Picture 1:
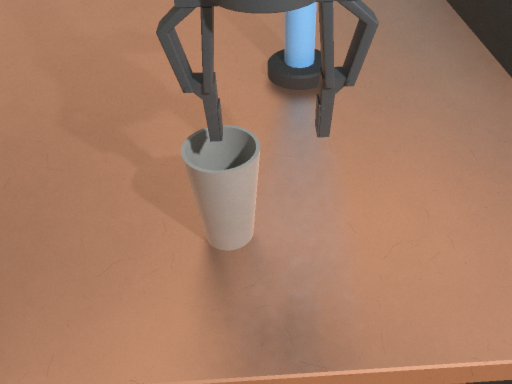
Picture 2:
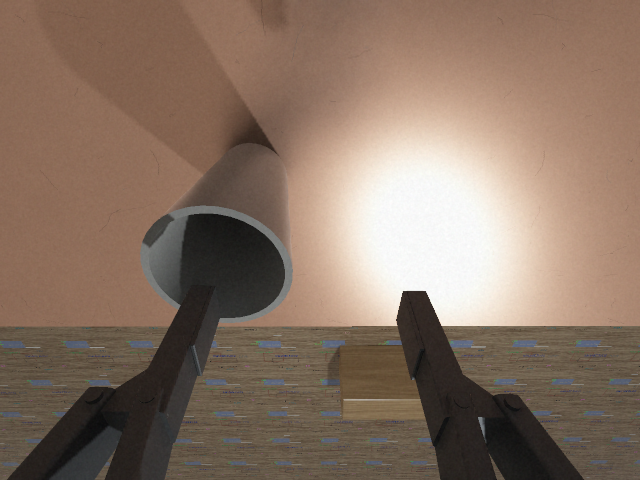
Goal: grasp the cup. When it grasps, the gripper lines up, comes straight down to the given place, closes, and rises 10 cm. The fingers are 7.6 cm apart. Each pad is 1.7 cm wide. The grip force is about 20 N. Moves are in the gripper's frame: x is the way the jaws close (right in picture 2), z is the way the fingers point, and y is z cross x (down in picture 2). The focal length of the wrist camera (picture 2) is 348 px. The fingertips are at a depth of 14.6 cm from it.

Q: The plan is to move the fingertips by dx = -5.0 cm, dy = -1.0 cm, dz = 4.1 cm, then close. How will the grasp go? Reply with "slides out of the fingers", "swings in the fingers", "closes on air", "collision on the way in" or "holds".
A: collision on the way in
